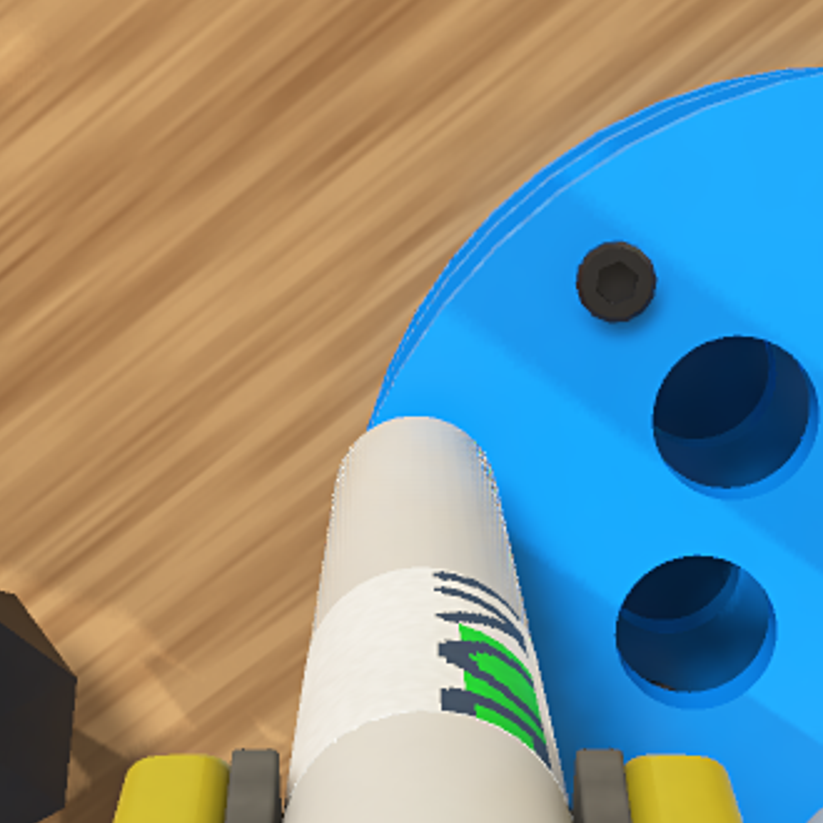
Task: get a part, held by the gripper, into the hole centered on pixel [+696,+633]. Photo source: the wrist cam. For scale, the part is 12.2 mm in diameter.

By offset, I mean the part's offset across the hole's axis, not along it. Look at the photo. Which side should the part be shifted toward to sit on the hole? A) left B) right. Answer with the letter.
B

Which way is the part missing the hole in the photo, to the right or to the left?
It's missing it to the left.

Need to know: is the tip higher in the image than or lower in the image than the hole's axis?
Higher

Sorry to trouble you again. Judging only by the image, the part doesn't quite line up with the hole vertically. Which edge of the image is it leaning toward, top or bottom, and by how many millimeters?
Top, 13 mm

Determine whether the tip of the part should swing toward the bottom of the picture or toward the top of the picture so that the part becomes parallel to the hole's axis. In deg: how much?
0.7° down

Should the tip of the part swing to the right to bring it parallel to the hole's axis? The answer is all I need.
Yes

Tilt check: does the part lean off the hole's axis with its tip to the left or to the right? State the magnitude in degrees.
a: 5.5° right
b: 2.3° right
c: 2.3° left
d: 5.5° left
c

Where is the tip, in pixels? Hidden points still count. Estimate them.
[415, 493]

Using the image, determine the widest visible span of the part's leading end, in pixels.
145

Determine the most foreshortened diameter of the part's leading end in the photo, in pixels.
141

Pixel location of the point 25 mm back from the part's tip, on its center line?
[418, 580]

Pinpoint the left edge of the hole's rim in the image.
[615, 632]

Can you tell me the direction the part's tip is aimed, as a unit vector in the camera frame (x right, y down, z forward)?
[0.00, -0.28, 0.96]

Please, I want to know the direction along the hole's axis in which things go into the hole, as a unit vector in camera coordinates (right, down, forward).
[0.04, -0.27, 0.96]

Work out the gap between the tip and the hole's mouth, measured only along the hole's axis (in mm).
6

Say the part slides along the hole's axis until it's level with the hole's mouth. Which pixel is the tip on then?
[418, 476]
